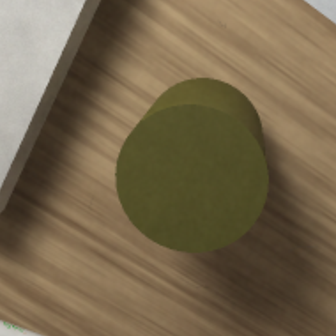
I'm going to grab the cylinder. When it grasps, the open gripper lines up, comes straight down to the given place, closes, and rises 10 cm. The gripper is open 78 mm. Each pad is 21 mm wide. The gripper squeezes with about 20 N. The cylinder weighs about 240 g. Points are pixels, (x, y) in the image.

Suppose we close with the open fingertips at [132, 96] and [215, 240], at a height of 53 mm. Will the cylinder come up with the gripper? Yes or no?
Yes
